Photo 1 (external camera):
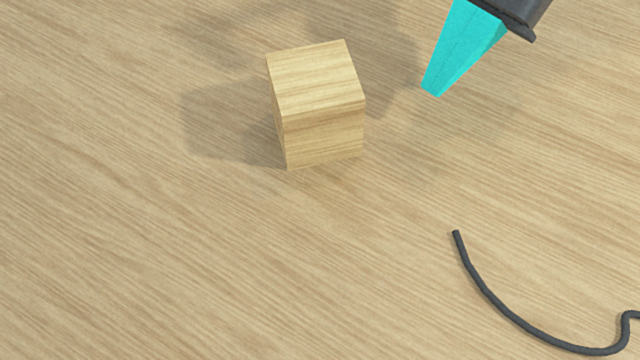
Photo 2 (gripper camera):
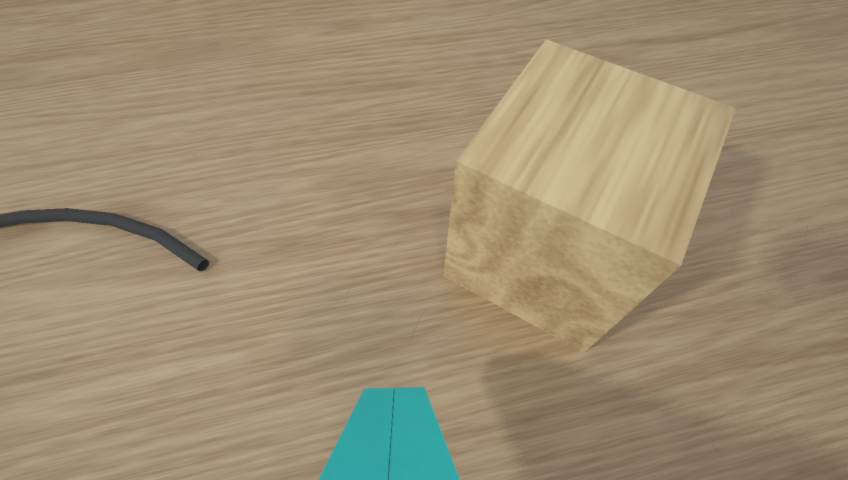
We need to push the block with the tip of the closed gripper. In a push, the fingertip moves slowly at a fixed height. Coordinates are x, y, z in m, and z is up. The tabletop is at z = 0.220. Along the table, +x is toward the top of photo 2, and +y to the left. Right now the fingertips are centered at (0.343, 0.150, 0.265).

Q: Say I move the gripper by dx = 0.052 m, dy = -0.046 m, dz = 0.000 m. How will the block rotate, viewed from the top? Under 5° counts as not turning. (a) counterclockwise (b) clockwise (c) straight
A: c

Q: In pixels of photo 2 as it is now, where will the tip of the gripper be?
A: (538, 232)

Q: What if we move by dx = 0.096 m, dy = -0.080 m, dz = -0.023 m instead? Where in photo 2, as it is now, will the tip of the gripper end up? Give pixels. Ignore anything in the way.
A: (592, 174)

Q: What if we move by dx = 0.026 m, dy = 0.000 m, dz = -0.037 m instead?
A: (402, 343)
